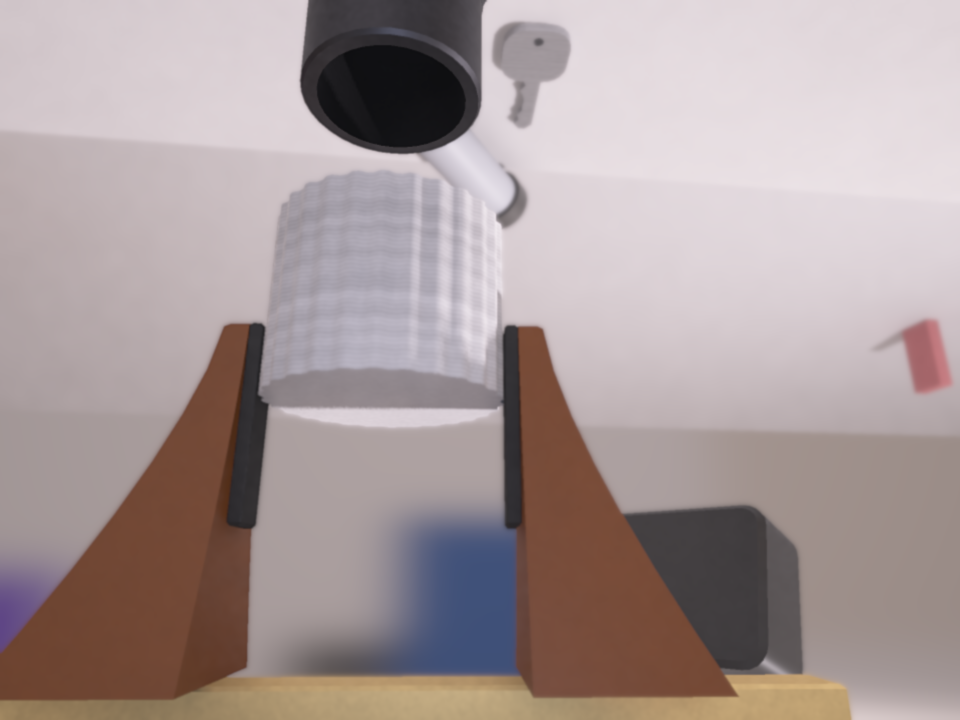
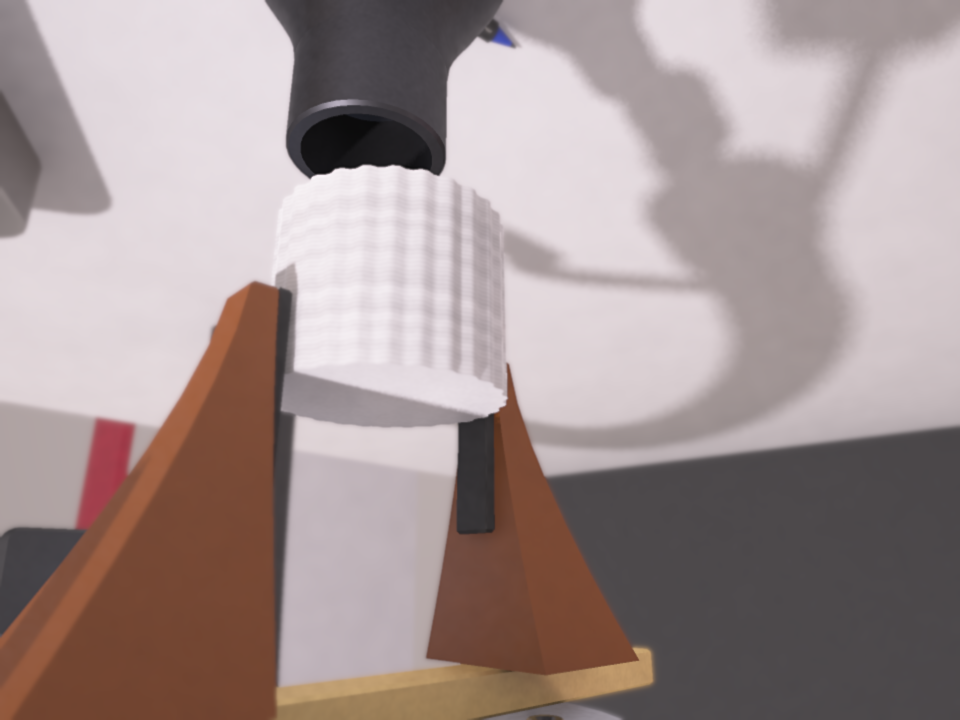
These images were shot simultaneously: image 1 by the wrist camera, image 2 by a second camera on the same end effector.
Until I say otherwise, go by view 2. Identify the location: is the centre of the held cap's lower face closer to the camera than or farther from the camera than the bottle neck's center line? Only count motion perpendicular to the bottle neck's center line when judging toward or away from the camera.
closer

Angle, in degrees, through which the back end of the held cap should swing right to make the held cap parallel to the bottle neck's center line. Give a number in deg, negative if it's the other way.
0

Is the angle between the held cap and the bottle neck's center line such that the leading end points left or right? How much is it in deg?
0 deg
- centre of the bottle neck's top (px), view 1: (392, 101)
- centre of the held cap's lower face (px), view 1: (392, 234)
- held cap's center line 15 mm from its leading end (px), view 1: (388, 321)
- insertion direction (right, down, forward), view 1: [0.00, -0.95, 0.31]
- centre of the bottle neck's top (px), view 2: (367, 157)
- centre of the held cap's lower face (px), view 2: (393, 232)
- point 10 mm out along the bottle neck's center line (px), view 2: (364, 207)
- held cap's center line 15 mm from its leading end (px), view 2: (389, 319)
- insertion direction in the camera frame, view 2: [-0.01, -0.95, 0.32]
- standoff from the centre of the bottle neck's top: 18.4 mm
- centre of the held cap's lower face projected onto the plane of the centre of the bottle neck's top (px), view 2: (397, 135)
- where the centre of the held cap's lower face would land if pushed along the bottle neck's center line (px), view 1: (396, 136)
